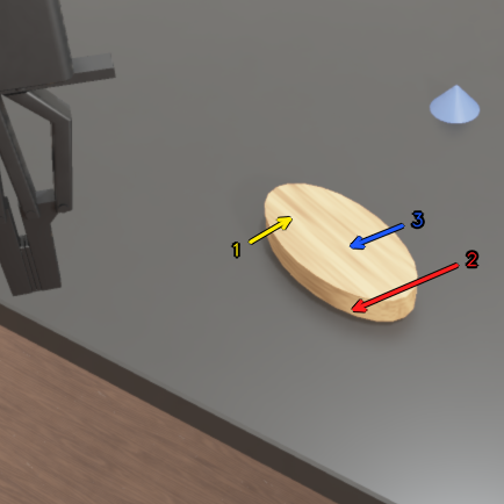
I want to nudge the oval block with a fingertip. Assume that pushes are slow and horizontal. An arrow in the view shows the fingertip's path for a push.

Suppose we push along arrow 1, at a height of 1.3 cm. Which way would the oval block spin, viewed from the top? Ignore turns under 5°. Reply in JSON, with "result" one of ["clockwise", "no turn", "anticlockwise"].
{"result": "clockwise"}

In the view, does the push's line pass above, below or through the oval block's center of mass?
Above it

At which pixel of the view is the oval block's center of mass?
(338, 249)

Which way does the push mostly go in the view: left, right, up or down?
right

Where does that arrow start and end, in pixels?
From (250, 241) to (289, 219)
